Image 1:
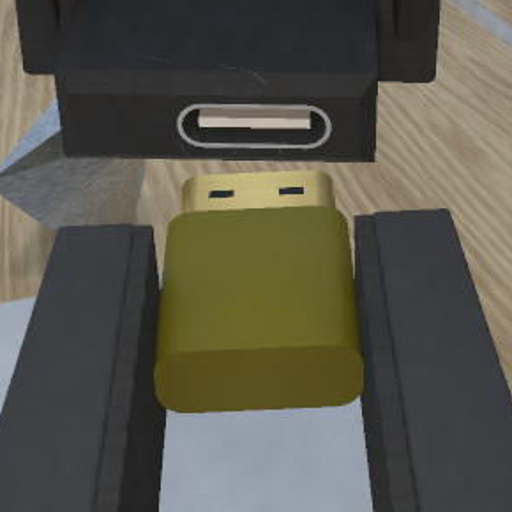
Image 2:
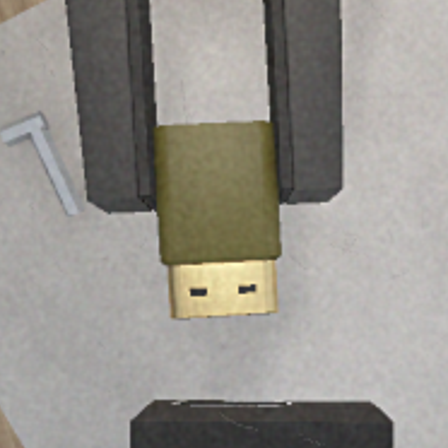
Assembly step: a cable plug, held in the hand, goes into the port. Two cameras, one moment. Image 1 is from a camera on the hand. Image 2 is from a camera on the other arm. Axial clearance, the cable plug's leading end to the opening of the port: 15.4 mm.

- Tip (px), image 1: (257, 188)
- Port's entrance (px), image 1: (253, 126)
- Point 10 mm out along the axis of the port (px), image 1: (248, 170)
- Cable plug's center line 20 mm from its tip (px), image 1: (258, 294)
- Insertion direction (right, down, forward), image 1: [0.06, -0.50, 0.86]
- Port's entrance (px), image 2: (232, 403)
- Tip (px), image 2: (224, 316)
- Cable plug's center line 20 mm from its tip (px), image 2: (217, 202)
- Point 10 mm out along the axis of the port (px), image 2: (232, 346)
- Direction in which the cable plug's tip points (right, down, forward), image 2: [0.06, 1.00, 0.02]
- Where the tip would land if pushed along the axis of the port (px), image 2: (223, 403)
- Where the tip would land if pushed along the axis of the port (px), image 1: (264, 119)
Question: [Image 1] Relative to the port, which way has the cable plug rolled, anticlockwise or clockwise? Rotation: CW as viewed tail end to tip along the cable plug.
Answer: Anticlockwise
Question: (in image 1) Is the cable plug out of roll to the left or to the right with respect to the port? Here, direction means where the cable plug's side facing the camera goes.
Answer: Left
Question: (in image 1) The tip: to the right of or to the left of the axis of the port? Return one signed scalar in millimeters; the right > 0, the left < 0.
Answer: 1.3
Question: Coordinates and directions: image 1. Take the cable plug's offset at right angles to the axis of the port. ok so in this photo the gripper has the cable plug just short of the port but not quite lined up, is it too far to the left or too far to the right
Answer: too far to the right
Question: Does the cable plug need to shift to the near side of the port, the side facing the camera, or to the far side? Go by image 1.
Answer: far
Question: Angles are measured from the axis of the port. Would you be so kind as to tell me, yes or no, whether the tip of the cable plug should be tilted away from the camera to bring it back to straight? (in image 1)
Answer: No
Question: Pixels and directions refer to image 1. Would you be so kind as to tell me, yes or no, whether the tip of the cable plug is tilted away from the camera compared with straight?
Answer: Yes
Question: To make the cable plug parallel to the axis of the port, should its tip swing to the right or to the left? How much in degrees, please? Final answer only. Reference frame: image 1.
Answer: 4° right
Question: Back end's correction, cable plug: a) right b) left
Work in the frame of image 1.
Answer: b
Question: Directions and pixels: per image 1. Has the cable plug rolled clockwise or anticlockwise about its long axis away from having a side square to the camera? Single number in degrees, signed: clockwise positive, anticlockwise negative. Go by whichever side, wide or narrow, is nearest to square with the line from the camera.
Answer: -3
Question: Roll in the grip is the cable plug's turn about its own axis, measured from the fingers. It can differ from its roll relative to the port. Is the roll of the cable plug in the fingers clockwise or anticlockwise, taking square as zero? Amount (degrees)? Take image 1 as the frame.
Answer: 0°
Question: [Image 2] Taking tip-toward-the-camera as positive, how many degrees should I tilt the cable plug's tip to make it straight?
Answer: 2 degrees
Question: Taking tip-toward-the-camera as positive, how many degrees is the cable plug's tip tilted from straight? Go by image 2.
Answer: -2 degrees
